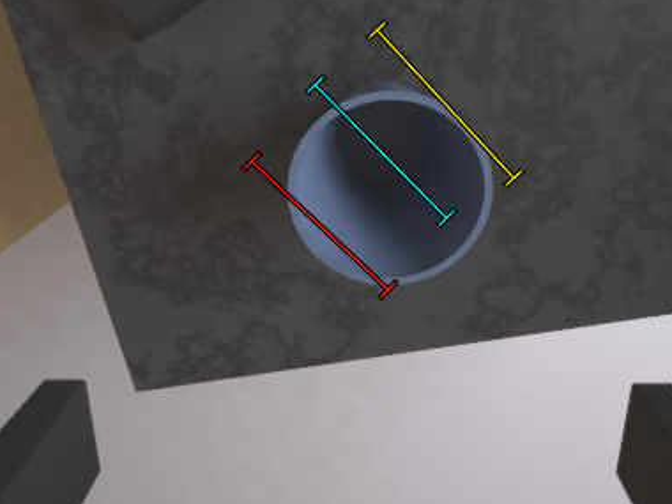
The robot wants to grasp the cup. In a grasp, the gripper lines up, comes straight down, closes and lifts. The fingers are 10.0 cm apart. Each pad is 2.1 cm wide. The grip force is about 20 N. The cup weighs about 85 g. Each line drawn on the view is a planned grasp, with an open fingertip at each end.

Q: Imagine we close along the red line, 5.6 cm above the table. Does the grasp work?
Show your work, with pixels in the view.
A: Open fingertips: (251, 161) and (388, 289)
Way in: clear.
The fingers overlap it by 4.9 cm from their tips.
They only catch its edge, so the first finger pushes it aside.
Answer: No.
